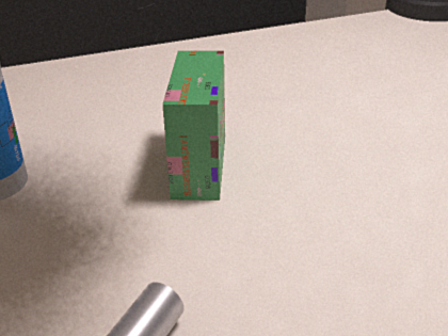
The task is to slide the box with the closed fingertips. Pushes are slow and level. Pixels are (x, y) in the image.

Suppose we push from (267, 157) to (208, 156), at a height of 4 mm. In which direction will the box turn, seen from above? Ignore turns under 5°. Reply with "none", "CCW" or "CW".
CCW
